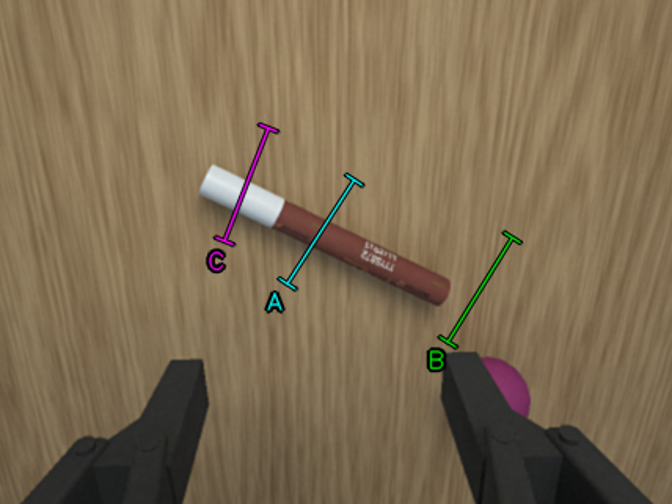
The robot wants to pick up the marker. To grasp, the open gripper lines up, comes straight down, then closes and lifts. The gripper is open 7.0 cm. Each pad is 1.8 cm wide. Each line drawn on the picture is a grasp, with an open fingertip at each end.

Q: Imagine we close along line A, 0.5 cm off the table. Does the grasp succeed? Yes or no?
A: Yes
